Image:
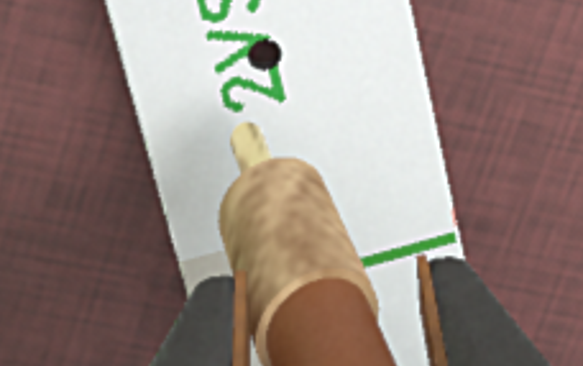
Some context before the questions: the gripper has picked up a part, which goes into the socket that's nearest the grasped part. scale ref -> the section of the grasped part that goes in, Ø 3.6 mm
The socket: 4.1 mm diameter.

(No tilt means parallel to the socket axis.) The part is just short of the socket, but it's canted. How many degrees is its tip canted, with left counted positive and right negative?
+10°
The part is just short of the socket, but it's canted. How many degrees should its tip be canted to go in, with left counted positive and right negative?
-10°
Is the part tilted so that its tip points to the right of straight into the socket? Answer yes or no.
no
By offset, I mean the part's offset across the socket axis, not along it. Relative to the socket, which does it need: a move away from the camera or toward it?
toward
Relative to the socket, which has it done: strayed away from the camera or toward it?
away
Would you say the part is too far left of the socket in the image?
Yes
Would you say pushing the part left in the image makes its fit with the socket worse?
Yes
